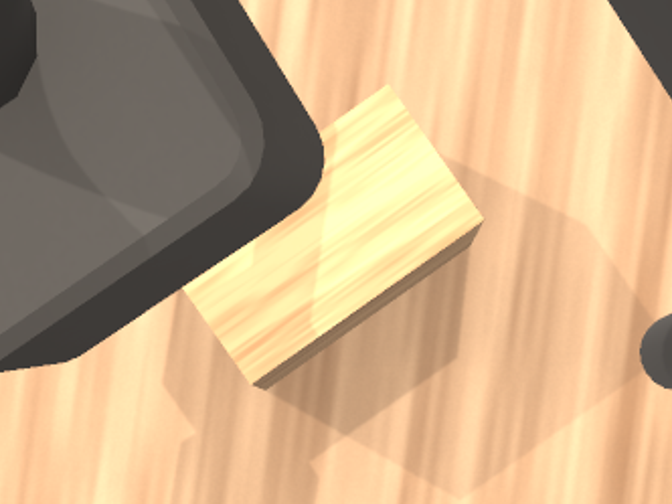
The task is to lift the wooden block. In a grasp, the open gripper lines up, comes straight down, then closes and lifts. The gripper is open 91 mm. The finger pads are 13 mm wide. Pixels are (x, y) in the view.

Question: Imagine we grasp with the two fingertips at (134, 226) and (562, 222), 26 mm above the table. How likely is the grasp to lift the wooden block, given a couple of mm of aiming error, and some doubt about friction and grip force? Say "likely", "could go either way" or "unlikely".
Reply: could go either way
